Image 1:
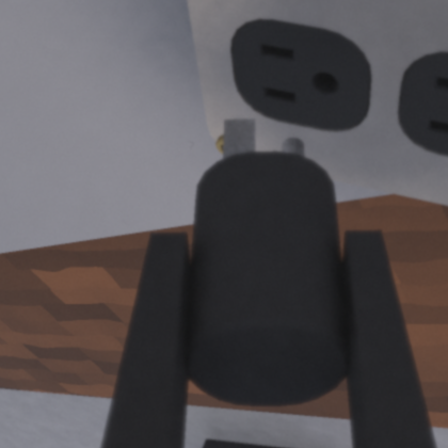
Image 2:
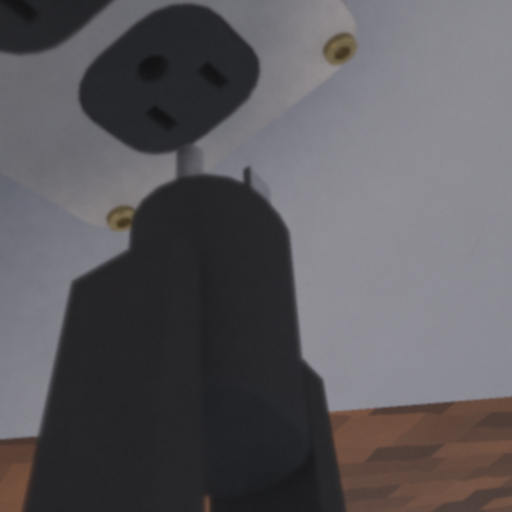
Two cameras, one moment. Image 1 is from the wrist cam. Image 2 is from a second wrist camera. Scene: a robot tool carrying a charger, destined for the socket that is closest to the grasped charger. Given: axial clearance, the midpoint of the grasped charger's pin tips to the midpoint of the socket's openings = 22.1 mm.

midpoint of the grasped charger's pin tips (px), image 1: (265, 145)
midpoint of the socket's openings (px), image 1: (300, 78)
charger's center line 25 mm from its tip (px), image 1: (265, 227)
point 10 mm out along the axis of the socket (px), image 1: (286, 109)
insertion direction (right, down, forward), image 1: [0.32, -0.81, 0.50]
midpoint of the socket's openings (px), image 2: (171, 85)
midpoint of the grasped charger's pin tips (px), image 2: (209, 176)
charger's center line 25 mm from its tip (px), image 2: (211, 275)
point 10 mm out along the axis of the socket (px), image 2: (189, 122)
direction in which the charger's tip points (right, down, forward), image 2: [-0.01, -0.75, 0.66]
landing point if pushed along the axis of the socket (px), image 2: (170, 90)
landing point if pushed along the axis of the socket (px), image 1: (296, 74)
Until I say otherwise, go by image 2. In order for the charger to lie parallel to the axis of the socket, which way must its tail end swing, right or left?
right
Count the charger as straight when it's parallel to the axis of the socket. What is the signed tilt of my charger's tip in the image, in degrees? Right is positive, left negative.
14°
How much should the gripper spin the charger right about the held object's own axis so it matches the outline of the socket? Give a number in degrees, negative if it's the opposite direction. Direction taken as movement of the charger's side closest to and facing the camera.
-1
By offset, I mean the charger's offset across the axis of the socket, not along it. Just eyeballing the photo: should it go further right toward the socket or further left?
It should go further right.
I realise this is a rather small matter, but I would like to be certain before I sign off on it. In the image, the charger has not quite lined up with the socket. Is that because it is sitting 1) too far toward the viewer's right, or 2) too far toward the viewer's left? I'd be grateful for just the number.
2
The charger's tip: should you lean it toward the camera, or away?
toward
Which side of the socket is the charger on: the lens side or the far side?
the far side
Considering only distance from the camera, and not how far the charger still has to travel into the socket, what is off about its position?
It is too far from the camera
